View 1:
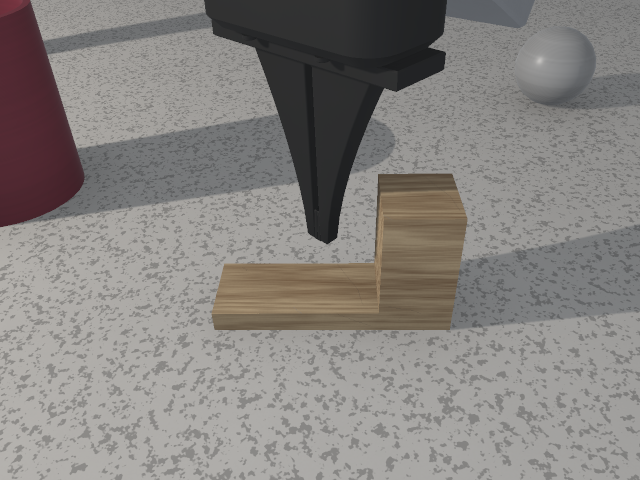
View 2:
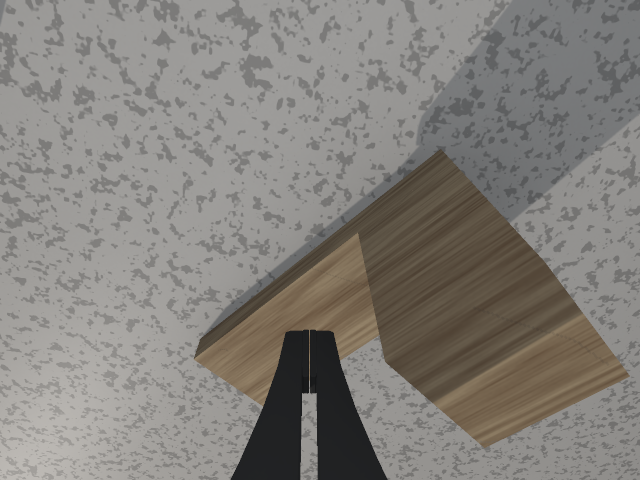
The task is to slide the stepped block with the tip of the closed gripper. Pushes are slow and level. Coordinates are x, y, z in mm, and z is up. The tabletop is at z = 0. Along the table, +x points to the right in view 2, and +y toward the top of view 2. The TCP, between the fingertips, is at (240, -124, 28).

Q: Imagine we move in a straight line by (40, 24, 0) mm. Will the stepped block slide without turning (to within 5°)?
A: No.
